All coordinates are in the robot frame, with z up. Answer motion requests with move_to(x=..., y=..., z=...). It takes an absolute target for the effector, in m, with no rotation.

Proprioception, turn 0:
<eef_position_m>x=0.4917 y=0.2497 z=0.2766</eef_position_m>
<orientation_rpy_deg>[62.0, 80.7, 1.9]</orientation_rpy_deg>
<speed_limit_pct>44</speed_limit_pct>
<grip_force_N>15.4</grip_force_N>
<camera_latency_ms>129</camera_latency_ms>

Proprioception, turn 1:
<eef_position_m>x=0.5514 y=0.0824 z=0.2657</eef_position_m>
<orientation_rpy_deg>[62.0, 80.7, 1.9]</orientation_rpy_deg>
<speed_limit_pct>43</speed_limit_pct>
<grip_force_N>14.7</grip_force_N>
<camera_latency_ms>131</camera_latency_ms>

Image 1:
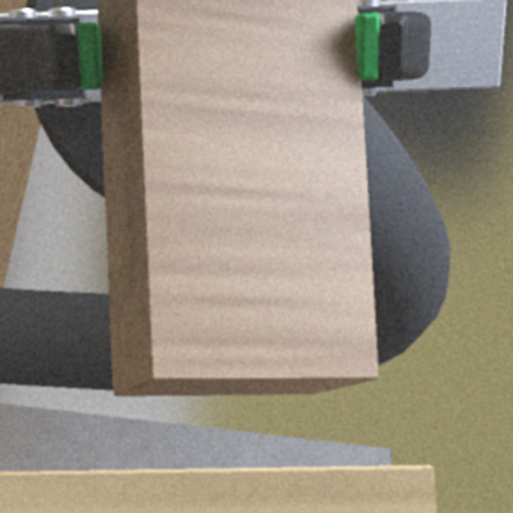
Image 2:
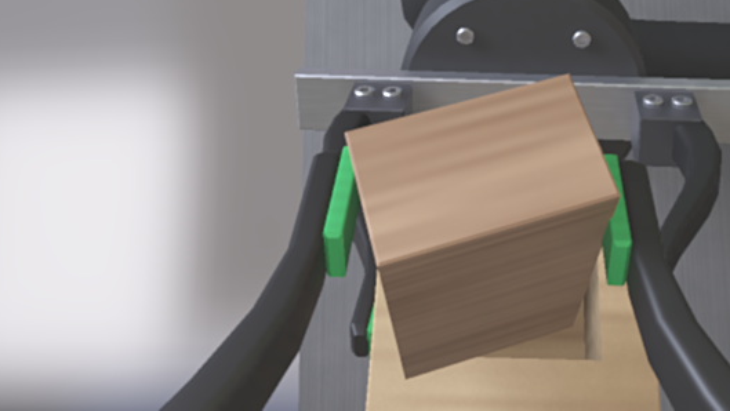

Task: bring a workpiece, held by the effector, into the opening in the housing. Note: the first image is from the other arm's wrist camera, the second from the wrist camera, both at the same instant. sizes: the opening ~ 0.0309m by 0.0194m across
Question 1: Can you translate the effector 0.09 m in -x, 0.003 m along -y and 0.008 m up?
move_to(x=0.4614, y=0.0794, z=0.2737)
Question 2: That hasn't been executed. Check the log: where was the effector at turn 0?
x=0.4917 y=0.2497 z=0.2766
